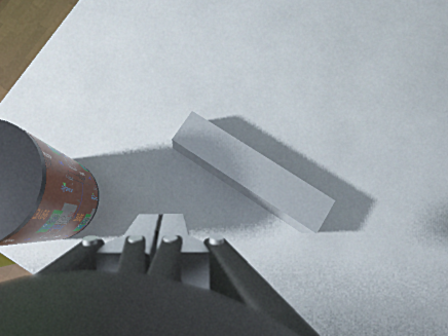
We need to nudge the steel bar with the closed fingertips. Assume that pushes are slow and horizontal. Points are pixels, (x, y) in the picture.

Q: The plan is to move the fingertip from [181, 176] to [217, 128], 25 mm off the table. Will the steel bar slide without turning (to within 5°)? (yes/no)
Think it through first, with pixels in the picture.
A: In the picture, it goes mostly up.
The center of mass is at [247, 172].
The push's line passes left of the center of mass.
Pushing up, left of the center of mass, turns it clockwise.
Answer: no
